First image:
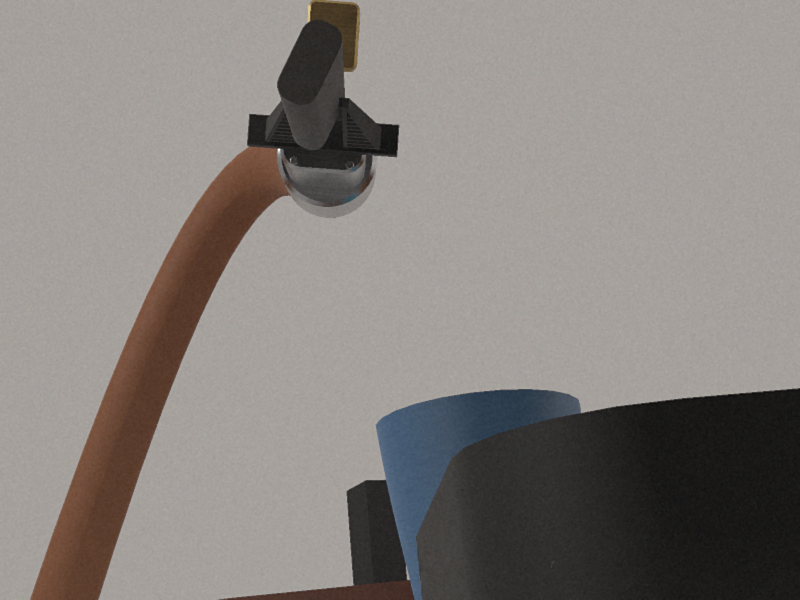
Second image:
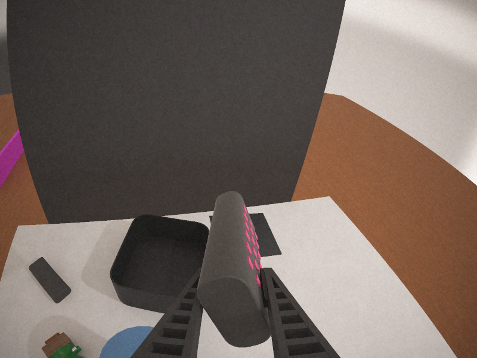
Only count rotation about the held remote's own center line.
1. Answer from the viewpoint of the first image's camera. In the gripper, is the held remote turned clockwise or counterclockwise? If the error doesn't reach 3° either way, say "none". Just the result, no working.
Clockwise

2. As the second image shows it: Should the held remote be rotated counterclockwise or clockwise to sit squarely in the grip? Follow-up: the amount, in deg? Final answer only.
Clockwise, 22°
